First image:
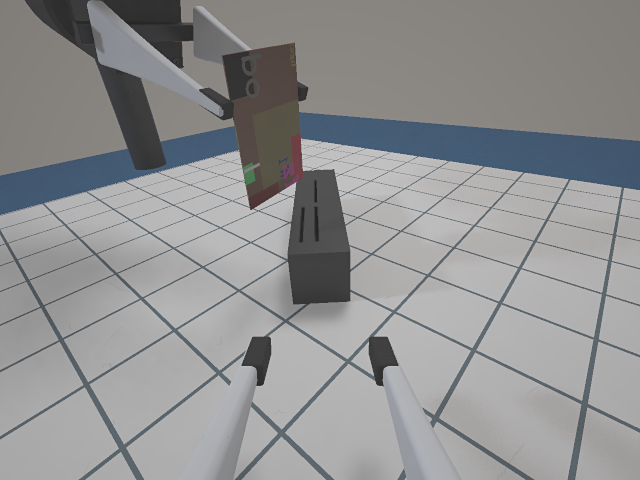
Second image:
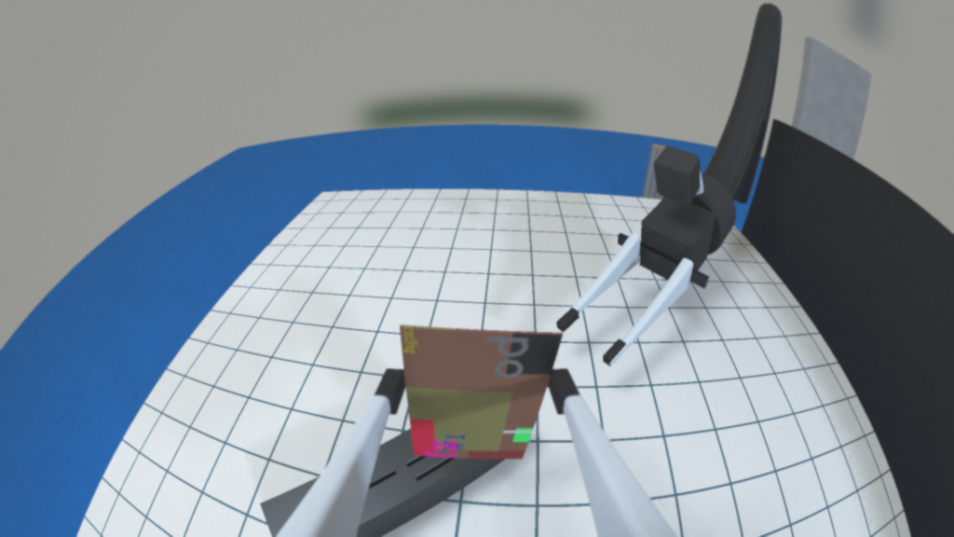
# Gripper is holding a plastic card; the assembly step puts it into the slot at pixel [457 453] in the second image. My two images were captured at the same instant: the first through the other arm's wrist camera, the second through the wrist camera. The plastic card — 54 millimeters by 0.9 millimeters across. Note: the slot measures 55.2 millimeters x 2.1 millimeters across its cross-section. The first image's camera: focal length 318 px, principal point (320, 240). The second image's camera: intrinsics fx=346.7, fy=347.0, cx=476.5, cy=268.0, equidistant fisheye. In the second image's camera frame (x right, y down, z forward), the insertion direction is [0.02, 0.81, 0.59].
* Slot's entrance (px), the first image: (302, 222)
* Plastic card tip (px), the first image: (278, 192)
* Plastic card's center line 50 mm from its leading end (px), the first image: (270, 118)
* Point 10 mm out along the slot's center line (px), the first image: (301, 209)
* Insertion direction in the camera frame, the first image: [0.05, 0.87, 0.50]
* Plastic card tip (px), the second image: (468, 457)
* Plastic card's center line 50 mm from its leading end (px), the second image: (475, 398)
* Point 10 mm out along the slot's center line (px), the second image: (456, 446)
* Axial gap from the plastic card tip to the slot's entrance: 23.1 mm
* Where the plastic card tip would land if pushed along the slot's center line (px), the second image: (470, 473)
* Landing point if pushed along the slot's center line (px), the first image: (282, 222)
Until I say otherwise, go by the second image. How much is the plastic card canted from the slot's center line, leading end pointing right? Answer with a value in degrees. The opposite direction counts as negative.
-6
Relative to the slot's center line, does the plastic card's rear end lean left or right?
Right
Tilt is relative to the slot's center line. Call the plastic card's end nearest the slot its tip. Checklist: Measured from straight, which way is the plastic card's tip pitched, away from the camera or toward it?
The tip is pitched 5° toward the camera.
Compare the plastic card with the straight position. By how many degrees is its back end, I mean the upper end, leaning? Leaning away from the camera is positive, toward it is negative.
+5°
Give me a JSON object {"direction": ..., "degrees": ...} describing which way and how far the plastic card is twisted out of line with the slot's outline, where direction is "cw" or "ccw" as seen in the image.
{"direction": "cw", "degrees": 37}
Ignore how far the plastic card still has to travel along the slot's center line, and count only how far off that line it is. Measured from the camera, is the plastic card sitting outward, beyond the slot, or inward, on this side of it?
Inward
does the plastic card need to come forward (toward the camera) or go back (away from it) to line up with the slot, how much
back, 13.4 mm
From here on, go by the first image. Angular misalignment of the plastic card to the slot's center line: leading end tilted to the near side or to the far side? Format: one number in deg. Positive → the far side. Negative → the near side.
+8
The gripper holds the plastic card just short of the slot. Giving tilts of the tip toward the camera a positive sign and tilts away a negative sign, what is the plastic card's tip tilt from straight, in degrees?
-8°
